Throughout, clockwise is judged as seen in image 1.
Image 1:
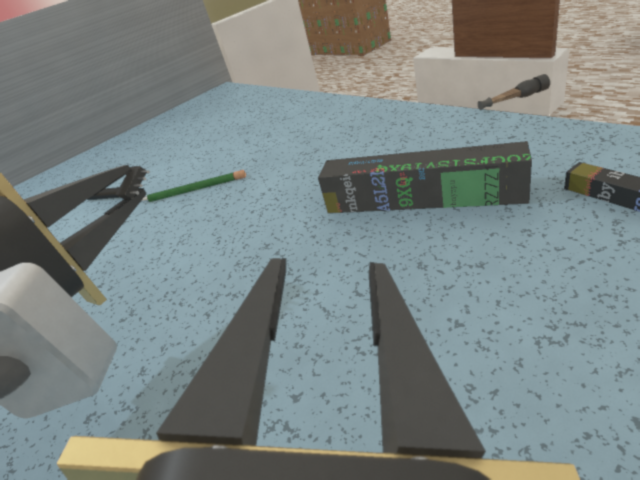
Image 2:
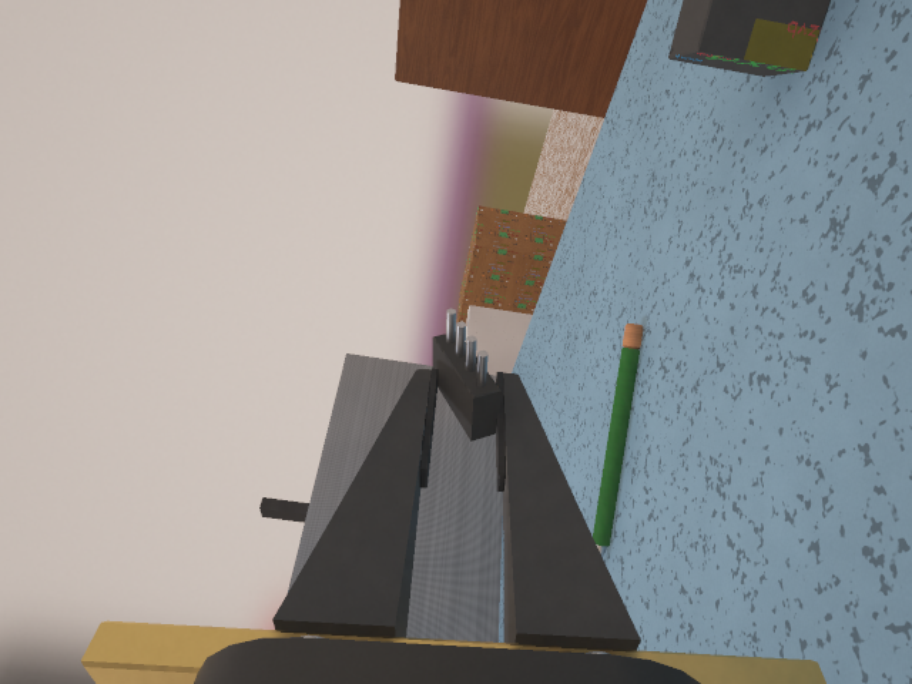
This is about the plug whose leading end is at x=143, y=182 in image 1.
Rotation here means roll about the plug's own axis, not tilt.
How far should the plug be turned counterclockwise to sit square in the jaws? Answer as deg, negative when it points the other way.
-26
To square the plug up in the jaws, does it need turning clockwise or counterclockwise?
Clockwise
